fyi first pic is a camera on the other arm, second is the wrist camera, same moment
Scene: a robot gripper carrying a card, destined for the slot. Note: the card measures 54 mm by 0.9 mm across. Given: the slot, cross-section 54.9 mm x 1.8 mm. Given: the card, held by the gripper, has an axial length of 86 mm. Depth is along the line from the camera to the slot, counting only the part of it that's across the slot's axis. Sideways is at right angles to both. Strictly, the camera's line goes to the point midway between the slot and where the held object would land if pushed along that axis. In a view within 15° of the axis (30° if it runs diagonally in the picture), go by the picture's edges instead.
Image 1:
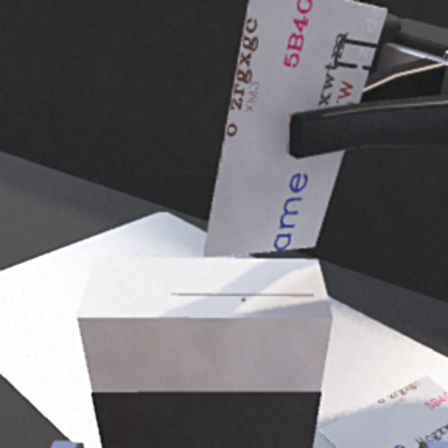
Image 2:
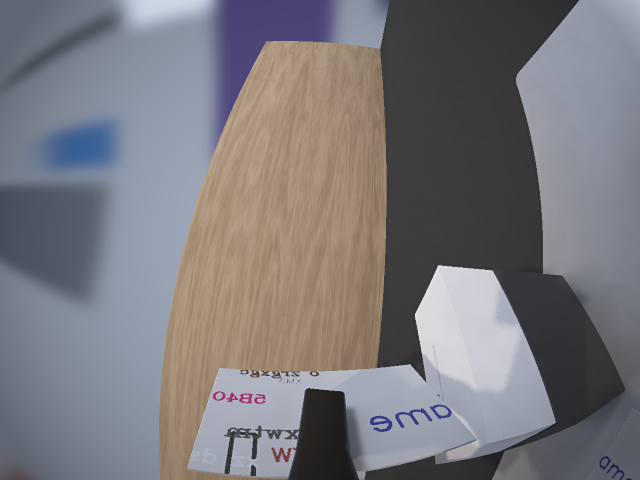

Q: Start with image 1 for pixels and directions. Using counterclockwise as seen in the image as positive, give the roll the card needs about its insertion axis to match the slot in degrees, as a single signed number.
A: -30.9
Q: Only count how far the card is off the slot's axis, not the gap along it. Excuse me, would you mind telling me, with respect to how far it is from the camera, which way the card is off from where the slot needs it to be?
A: Too far from the camera
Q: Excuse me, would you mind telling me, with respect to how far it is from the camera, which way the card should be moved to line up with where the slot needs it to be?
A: Nearer the camera
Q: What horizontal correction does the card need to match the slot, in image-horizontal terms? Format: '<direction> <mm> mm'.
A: left 7 mm
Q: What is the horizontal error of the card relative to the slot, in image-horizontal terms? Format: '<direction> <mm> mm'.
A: right 7 mm
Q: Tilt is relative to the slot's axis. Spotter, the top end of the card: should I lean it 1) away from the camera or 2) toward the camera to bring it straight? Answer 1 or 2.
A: 2
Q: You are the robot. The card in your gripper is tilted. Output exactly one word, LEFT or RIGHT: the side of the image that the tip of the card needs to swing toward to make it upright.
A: RIGHT
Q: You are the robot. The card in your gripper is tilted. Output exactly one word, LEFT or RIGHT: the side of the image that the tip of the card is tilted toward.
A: LEFT
